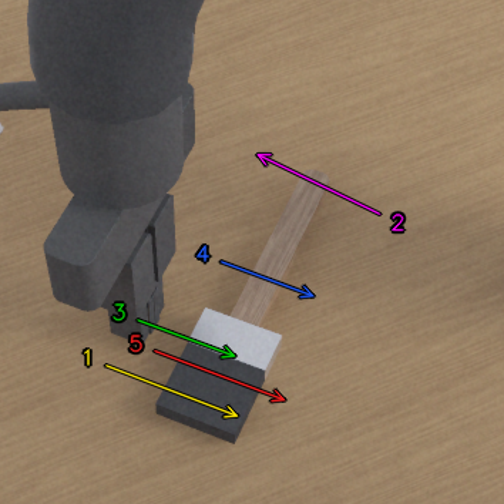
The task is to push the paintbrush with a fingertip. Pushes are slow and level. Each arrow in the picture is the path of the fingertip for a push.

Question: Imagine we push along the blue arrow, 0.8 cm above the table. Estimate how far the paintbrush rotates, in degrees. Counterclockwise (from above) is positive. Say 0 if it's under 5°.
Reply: -33

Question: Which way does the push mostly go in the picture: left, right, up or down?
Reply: right

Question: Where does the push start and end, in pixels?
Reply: From (221, 261) to (312, 295)
